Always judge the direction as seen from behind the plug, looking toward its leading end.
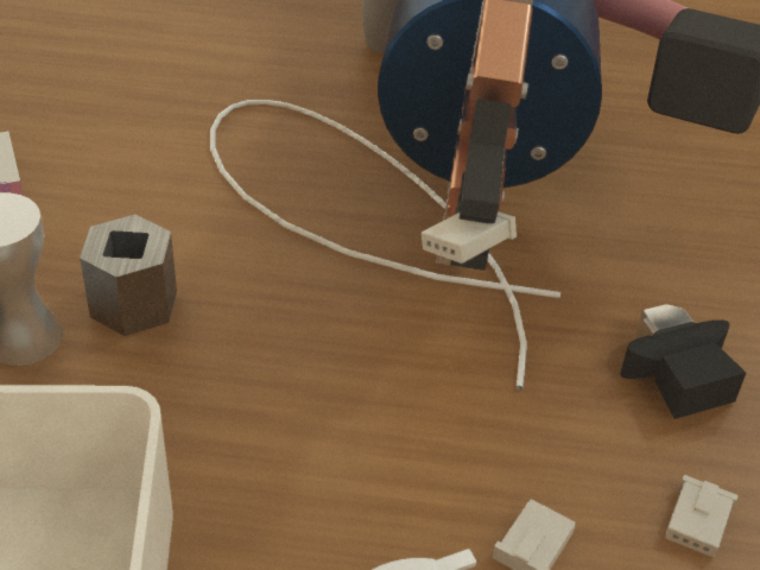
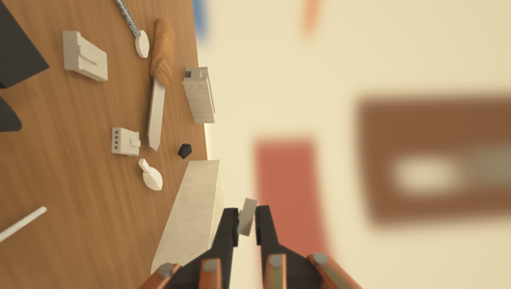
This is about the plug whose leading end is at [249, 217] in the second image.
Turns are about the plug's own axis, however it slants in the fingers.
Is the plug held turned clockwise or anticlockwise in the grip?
clockwise
